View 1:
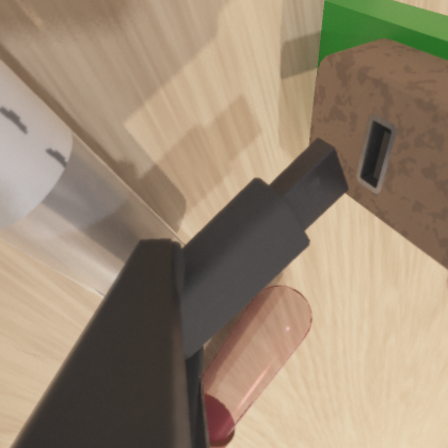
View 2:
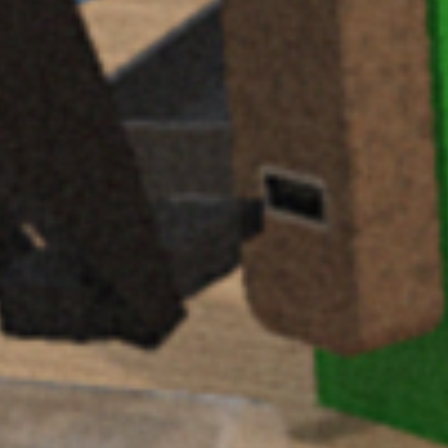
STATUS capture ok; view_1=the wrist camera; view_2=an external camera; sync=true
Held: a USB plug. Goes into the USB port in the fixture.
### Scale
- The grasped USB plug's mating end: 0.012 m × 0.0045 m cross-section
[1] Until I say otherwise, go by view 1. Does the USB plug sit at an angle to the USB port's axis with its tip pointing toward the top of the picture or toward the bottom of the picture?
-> up

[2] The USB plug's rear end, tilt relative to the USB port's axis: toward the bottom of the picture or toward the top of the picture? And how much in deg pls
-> down, 22°

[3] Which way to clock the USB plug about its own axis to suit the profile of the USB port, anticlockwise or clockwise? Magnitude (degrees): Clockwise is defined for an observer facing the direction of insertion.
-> 0°

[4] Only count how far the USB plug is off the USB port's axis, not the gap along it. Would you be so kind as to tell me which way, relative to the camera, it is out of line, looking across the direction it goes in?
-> Toward the camera

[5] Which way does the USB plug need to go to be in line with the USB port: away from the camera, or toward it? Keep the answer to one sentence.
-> It needs to go away from the camera.

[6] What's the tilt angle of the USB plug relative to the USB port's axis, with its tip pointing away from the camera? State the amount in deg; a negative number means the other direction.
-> -17

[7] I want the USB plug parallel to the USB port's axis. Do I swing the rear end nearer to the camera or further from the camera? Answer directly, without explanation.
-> nearer

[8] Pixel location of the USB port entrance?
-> x=374, y=155

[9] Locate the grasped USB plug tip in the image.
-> x=334, y=164

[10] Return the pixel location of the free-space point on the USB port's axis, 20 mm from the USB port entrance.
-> x=288, y=191

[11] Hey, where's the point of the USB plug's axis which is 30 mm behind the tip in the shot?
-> x=214, y=279

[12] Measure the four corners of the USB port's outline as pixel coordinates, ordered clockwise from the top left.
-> x=372, y=119, x=392, y=130, x=376, y=189, x=359, y=177

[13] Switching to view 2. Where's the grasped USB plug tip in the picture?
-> x=223, y=211

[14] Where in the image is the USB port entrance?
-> x=294, y=197

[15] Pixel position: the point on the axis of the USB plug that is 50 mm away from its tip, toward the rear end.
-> x=45, y=313

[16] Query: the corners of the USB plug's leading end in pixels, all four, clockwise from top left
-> x=180, y=192, x=264, y=197, x=266, y=231, x=182, y=226

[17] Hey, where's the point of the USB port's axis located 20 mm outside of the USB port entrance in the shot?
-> x=171, y=233

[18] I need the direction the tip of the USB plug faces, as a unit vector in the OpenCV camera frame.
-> [0.45, -0.33, 0.83]

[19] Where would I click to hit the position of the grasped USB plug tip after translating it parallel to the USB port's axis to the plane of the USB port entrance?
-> x=285, y=194

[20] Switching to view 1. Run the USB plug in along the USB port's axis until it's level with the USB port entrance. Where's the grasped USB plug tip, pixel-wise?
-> x=377, y=146
